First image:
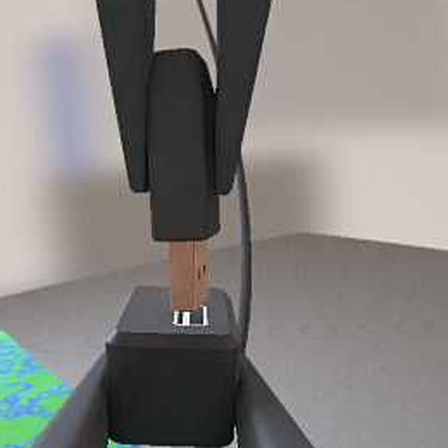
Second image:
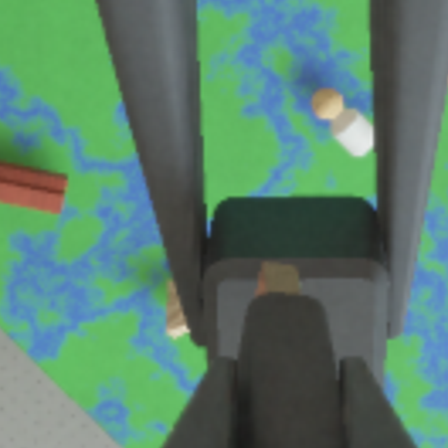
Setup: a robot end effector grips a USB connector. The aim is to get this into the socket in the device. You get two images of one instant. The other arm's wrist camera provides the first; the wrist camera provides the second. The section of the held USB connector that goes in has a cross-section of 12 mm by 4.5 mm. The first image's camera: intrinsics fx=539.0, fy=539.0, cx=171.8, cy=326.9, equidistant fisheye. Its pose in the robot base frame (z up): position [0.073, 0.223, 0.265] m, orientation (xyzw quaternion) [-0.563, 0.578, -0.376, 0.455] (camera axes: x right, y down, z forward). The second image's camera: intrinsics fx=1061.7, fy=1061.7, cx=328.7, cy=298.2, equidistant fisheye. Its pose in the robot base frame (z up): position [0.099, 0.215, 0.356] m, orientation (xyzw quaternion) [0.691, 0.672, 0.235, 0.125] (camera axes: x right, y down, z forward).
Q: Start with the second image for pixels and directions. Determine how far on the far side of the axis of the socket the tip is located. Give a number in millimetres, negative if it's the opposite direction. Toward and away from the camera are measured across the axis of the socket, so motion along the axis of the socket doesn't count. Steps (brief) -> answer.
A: The second image: tip at (271, 303), socket at (272, 354)
The first image: tip at (190, 303), socket at (190, 315)
Let g be the gap along the axis, d the offset away from the second image's camera, and s the offset to the right in the second image
s ≈ -0.3 mm
In the second image it looks -6.5 mm out along the axis: 0.54 g + 0.84 d = -6.5
In the first image it looks 2.1 mm out along the axis: 0.96 g + 0.29 d + 0.01 s = 2.1
Solving: g = 5.6 mm, d = -11.4 mm
Answer: -11.4
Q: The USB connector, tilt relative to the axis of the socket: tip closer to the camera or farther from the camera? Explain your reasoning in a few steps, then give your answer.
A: If it were straight, the USB connector would be seen about 30° from end-on
It's seen about 33° from end-on
Its back end leans 33 - 30 = 3° farther from the camera, so its tip points closer to the camera
Answer: closer
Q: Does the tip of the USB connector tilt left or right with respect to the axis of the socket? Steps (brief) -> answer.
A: Tip at (271, 303)
20 mm back along its center line: (280, 399)
If it were straight, that would be at (270, 392)
The difference has a component of 10.6 px right
At about 8.96 px/mm, that's 10.6 / 8.96 = 1.2 mm
Its back end leans asin(1.2 / 20) = 3° that way, so its tip points left
Answer: left
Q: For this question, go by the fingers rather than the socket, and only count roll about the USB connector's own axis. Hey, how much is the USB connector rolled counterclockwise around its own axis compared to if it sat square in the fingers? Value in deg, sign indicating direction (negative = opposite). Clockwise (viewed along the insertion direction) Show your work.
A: Across its tip, its midline runs from (254, 301) to (289, 305)
Square in the fingers, that would run from (254, 303) to (289, 302)
So it's rolled about 11° clockwise
Answer: -11
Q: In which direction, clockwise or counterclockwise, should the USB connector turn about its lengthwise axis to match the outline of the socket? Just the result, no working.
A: counterclockwise
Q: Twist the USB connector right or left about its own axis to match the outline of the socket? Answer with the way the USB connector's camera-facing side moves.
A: left
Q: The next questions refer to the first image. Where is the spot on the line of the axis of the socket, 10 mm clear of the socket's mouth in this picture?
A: (192, 266)
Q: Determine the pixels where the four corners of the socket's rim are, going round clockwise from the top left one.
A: (179, 306), (203, 306), (203, 325), (176, 324)
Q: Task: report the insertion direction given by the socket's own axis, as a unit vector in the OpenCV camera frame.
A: [-0.02, 0.95, 0.31]
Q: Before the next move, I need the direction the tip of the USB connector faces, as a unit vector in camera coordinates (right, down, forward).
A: [0.04, 0.97, 0.26]
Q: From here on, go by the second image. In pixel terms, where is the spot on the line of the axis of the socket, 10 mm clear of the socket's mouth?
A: (272, 395)
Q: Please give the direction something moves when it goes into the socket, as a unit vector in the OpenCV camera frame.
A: [-0.04, -0.49, 0.87]
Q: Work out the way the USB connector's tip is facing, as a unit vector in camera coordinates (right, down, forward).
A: [-0.09, -0.54, 0.84]
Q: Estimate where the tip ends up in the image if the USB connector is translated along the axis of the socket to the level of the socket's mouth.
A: (272, 282)
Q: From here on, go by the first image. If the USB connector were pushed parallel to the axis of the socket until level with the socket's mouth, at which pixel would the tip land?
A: (189, 333)
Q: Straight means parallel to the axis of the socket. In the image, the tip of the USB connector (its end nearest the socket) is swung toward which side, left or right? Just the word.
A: right
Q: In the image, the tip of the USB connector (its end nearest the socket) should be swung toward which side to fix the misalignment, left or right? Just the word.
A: left
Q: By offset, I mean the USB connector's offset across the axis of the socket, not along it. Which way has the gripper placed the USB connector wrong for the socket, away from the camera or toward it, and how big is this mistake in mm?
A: Toward the camera, 11.2 mm.
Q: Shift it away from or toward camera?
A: Away
